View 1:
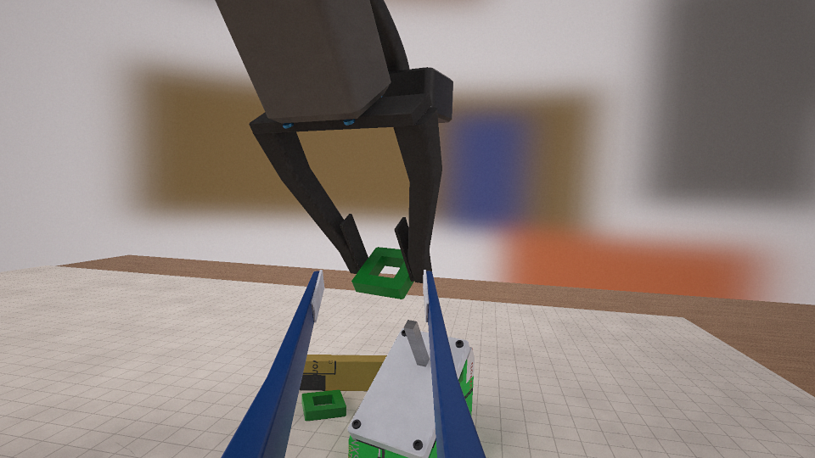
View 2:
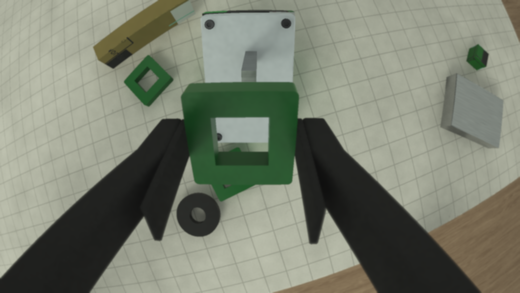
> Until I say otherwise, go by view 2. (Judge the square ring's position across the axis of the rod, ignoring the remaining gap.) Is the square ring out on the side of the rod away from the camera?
Yes
